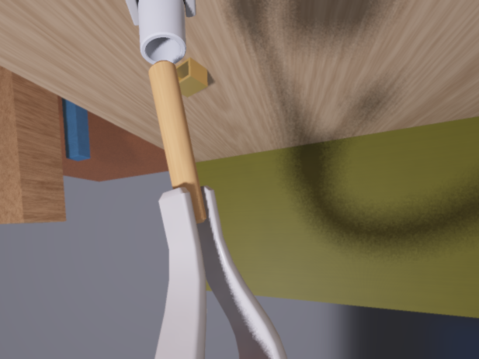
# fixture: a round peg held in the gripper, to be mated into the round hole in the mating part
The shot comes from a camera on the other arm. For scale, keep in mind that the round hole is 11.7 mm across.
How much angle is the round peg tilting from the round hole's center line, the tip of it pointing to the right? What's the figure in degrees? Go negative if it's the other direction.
-9
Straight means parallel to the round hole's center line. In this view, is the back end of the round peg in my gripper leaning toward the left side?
No
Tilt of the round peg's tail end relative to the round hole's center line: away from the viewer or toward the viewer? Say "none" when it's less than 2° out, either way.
none
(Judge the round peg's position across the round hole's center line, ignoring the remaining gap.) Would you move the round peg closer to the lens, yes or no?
No
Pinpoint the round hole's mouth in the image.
(163, 51)
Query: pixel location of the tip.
(161, 67)
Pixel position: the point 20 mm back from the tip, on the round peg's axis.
(174, 131)
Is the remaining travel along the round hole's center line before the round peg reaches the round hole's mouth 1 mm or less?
no
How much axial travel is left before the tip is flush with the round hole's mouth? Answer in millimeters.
7.9 mm
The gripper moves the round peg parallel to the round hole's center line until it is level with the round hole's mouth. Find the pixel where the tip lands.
(160, 40)
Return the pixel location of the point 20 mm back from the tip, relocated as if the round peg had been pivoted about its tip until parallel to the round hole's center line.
(164, 132)
